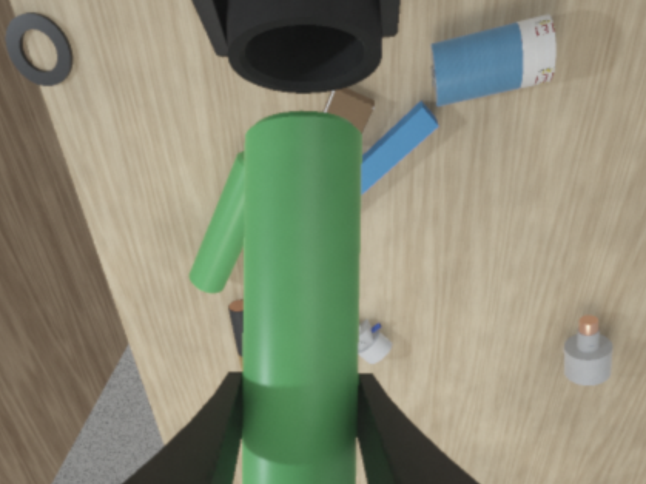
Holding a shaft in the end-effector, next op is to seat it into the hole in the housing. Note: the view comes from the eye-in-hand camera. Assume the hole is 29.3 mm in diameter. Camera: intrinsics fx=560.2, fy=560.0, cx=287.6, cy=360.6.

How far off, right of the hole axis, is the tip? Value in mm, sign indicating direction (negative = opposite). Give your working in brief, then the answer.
Tip at [303, 130], hole at [304, 60]
Gap along the axis ≈ 17.0 mm
Pushed straight in, it lands at [304, 60]
Its miss has a component of 0.0 px left
Scale that way ≈ 4.06 px/mm
Offset = 0.0 / 4.06 = 0.0 mm
Final answer: 0.0

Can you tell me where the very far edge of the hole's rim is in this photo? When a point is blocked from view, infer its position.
[304, 87]

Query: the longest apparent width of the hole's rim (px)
119 px

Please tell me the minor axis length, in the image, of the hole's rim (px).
59 px

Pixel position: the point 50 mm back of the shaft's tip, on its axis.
[301, 333]

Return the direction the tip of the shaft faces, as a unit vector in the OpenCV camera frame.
[0.01, -1.00, -0.04]

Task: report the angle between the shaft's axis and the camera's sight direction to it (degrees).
70°

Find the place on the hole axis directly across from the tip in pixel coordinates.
[303, 130]

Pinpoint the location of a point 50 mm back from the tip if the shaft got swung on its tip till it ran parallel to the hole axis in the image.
[301, 333]
